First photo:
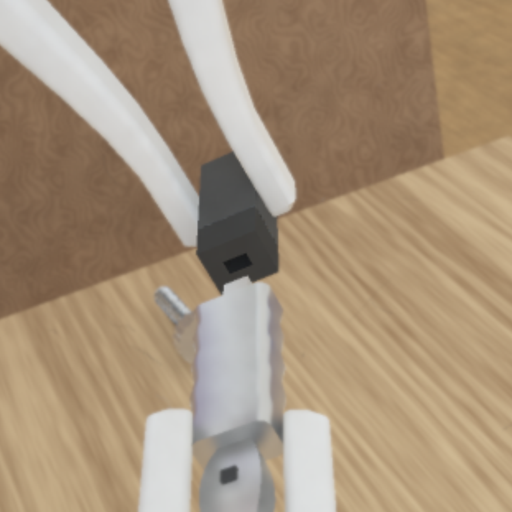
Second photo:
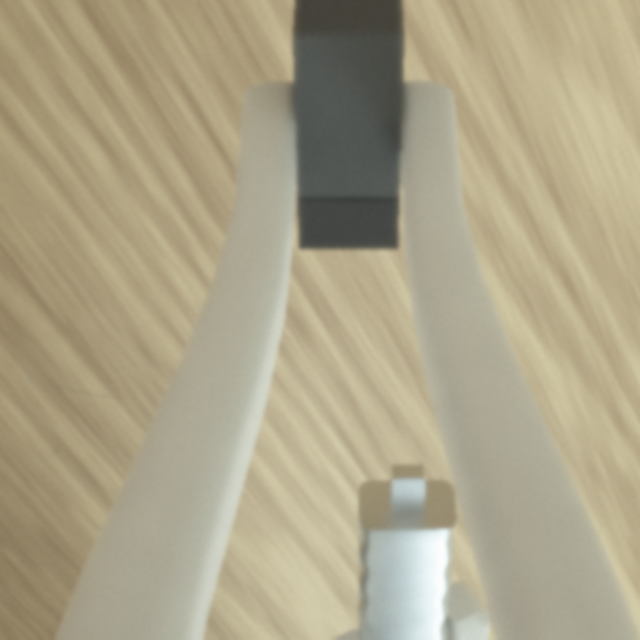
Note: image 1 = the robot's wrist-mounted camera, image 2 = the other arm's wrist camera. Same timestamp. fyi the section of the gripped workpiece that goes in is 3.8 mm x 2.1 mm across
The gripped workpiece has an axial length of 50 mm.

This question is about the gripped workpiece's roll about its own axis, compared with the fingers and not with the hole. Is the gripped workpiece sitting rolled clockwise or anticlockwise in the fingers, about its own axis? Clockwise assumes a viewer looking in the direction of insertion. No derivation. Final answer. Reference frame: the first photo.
Anticlockwise
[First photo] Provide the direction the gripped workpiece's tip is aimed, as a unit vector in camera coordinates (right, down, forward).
[0.00, -0.67, 0.74]
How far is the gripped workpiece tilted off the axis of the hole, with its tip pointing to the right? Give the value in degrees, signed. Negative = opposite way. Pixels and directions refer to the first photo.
0
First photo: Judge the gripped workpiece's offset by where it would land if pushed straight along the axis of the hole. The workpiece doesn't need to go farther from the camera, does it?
Yes, it does.
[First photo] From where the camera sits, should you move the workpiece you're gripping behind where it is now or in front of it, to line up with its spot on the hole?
Behind
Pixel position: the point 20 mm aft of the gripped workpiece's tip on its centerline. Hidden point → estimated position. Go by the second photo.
[404, 571]
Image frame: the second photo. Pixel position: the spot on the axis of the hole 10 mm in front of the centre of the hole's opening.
[348, 283]
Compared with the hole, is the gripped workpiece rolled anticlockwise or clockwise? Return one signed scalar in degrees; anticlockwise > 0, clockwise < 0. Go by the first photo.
-1
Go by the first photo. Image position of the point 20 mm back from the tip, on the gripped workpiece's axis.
[238, 376]
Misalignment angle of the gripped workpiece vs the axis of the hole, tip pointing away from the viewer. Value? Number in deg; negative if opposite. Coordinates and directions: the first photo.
0
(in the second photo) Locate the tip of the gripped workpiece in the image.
[408, 471]
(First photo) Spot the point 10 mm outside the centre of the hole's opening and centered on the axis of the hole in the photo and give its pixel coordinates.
[237, 299]
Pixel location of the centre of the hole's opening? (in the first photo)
[237, 263]
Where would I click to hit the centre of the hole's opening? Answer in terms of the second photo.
[348, 220]
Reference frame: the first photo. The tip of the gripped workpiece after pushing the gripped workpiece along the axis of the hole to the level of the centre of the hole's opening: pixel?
[239, 184]
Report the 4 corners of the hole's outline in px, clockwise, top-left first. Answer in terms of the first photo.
[222, 262], [246, 252], [253, 264], [229, 274]
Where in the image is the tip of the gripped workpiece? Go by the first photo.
[238, 285]
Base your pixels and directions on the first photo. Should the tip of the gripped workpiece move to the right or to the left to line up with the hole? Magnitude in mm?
0 mm
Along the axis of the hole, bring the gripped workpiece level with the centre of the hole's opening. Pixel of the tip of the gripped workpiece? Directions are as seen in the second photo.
[415, 309]
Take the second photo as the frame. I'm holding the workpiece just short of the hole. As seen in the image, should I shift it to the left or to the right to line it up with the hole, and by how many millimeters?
To the left, 7 mm
